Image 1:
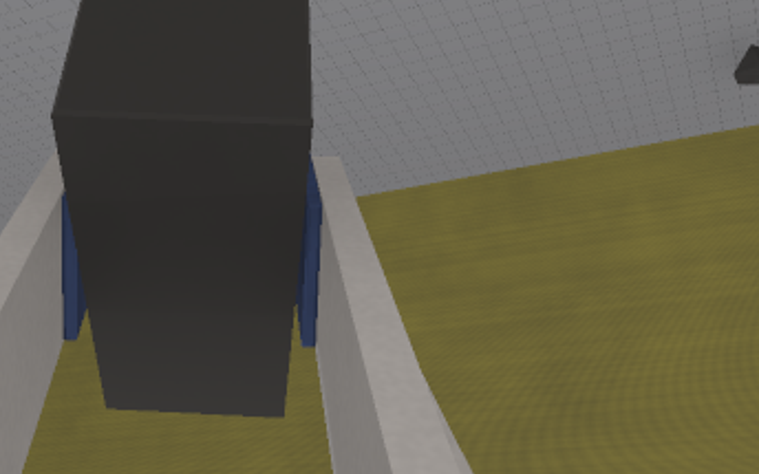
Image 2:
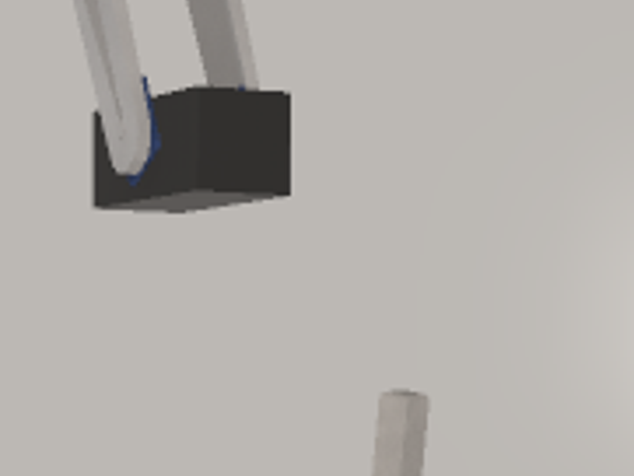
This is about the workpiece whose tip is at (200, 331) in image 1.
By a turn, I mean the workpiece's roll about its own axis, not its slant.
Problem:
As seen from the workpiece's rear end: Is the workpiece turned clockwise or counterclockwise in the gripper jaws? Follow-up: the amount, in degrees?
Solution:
clockwise, 1.6 deg
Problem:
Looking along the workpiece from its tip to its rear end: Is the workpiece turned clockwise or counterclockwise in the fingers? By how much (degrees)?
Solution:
counterclockwise, 1.6 deg
